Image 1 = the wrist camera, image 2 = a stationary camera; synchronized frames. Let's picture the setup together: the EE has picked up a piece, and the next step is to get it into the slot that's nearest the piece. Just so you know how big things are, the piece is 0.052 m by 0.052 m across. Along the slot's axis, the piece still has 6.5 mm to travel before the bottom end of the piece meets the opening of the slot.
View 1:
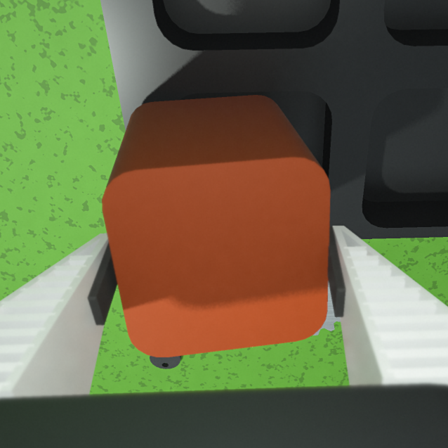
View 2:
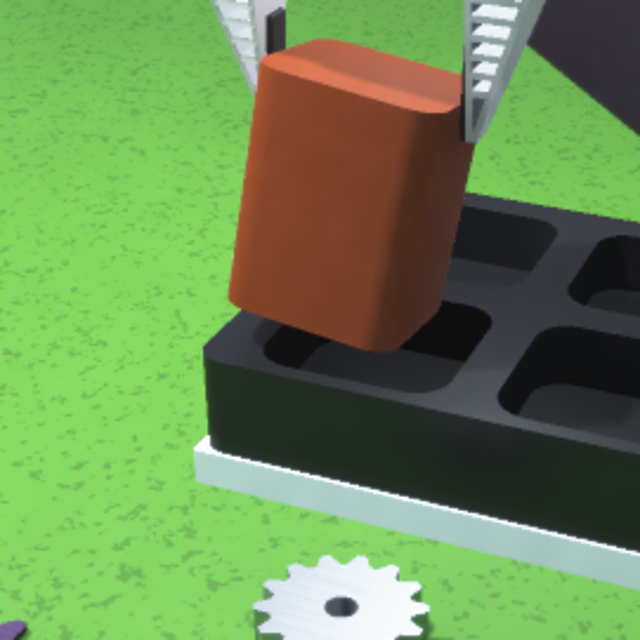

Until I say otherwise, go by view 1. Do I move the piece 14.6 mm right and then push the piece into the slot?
No. Tilt the piece's back end 6° left and 9° to the far side, pivoting on its leading end. Then make that move, and slide it straight in.
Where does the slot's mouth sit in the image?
(252, 167)
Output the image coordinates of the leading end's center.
(211, 173)
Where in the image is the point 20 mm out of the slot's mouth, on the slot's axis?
(252, 196)
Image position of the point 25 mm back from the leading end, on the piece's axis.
(215, 200)
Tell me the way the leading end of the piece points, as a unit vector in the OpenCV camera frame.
[-0.15, -0.48, 0.87]
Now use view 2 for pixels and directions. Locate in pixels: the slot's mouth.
(380, 334)
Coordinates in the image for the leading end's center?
(336, 302)
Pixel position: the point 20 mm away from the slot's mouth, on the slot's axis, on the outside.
(381, 271)
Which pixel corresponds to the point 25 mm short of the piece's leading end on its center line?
(351, 220)
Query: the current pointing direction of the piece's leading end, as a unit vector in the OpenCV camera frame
[-0.20, 0.83, 0.52]
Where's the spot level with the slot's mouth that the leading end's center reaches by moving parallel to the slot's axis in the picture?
(336, 322)
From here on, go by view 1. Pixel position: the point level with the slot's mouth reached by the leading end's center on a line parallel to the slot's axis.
(212, 164)
